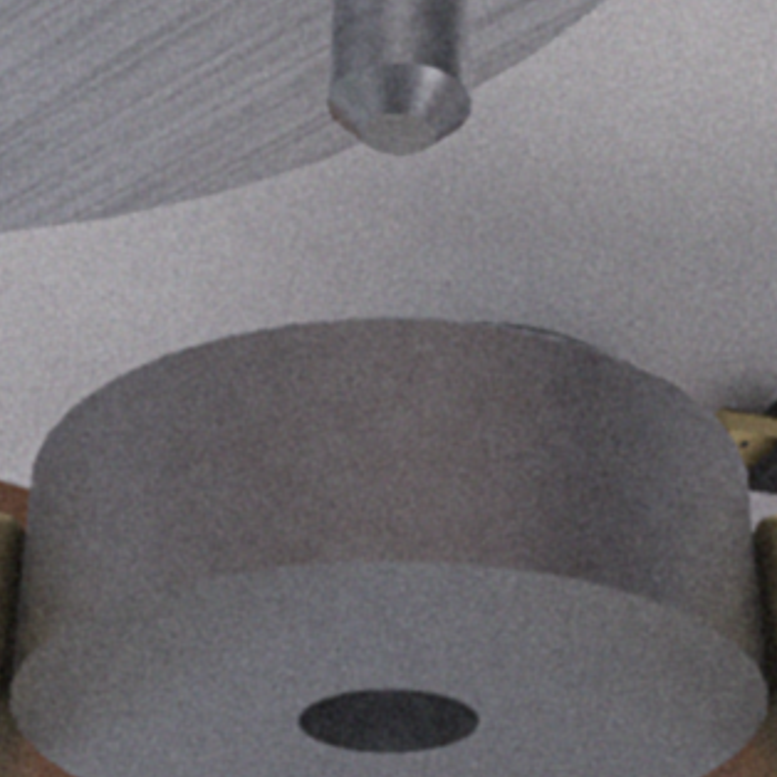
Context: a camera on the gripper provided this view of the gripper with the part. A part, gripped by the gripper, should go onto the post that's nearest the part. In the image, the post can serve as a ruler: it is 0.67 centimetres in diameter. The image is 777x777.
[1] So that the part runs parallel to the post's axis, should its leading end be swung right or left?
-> Right

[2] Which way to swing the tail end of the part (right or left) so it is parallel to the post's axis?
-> Left

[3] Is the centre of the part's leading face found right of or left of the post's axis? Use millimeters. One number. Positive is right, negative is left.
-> 0

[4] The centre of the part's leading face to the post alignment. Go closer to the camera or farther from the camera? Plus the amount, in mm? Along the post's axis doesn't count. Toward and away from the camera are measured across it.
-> Farther, 1 mm

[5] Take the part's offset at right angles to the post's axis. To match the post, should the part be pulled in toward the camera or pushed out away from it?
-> Pushed out

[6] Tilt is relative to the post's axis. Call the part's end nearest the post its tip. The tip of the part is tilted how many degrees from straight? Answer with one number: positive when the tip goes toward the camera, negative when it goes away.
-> -5°
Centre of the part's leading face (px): (388, 505)
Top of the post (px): (398, 134)
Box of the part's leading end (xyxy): [31, 314, 745, 642]
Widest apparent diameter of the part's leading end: 714 px
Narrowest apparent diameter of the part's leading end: 328 px
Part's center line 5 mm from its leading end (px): (388, 614)
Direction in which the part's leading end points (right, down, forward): [0.00, -0.89, 0.45]
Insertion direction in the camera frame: [0.03, -0.93, 0.38]
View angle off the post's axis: 57°
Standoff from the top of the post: 19 mm
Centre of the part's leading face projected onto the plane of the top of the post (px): (402, 118)
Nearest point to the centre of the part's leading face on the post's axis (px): (384, 517)
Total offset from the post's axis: 1 mm
